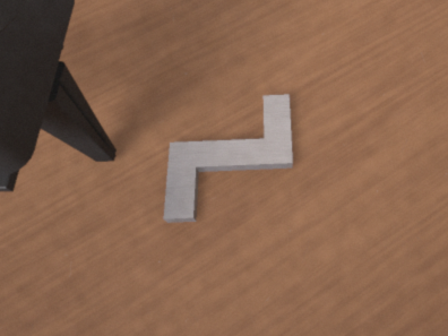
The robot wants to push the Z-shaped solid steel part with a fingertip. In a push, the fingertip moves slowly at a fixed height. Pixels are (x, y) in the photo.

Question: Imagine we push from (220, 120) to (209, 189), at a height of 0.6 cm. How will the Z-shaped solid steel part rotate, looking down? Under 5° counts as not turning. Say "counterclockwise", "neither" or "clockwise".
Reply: counterclockwise
